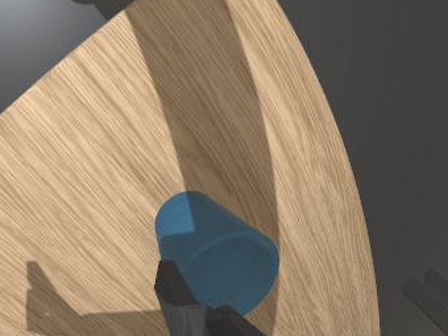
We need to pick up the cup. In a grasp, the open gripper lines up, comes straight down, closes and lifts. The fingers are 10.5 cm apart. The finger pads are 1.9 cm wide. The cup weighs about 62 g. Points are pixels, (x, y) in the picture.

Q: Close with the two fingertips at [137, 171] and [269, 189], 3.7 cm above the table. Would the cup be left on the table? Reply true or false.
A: true
